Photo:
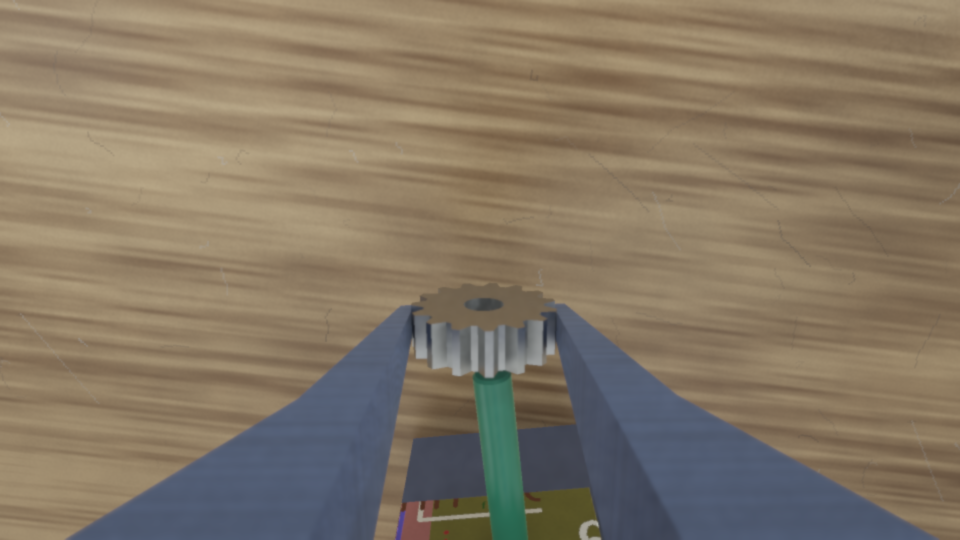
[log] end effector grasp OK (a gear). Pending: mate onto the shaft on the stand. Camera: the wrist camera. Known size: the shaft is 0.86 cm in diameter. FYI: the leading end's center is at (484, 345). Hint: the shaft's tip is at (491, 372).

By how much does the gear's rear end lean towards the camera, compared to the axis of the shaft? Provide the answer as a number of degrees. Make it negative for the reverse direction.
-3
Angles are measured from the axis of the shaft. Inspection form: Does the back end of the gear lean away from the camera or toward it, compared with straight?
The back end leans 3° away from the camera.
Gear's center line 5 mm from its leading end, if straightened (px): (481, 325)
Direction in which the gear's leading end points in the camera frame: [0.01, 0.96, 0.28]
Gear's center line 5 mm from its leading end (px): (483, 325)
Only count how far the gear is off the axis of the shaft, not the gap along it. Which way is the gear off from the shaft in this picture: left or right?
left
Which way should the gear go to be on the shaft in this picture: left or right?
right
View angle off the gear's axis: 67°
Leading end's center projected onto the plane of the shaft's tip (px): (485, 358)
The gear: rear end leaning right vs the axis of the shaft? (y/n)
Yes
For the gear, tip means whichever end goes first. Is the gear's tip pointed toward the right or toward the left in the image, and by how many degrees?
Toward the left, 6°
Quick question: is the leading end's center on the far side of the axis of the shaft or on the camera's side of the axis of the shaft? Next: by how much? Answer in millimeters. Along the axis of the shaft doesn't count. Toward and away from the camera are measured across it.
Far side, 7 mm
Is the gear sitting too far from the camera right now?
Yes
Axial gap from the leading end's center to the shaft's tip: 3 mm
